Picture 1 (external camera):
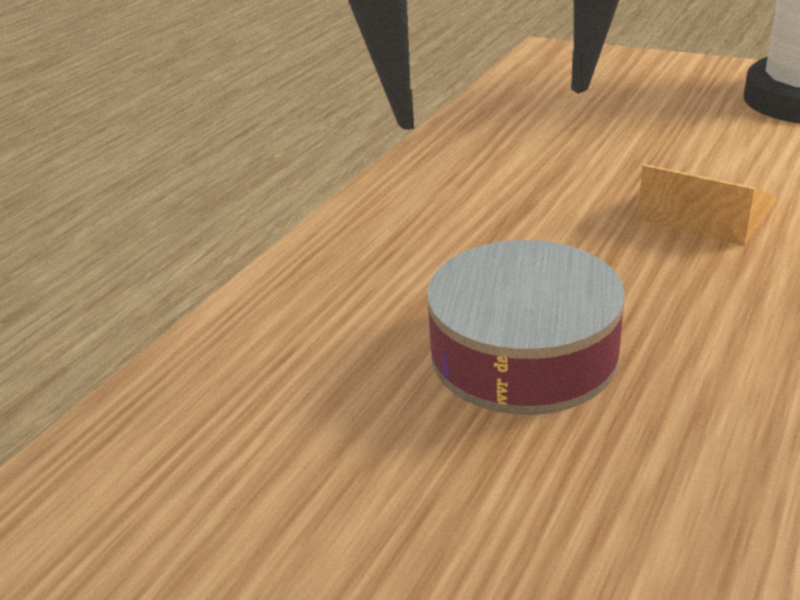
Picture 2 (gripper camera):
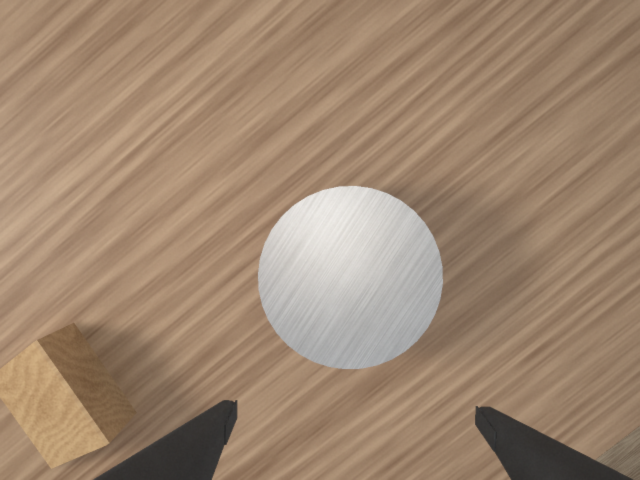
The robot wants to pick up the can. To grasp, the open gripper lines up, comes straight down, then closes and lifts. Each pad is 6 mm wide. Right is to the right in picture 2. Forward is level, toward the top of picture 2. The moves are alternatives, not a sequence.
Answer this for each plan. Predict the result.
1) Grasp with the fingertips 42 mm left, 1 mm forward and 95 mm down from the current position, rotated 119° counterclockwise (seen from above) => The fingers miss it, and close on air.
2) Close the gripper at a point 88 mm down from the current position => It slips out as the fingers close.
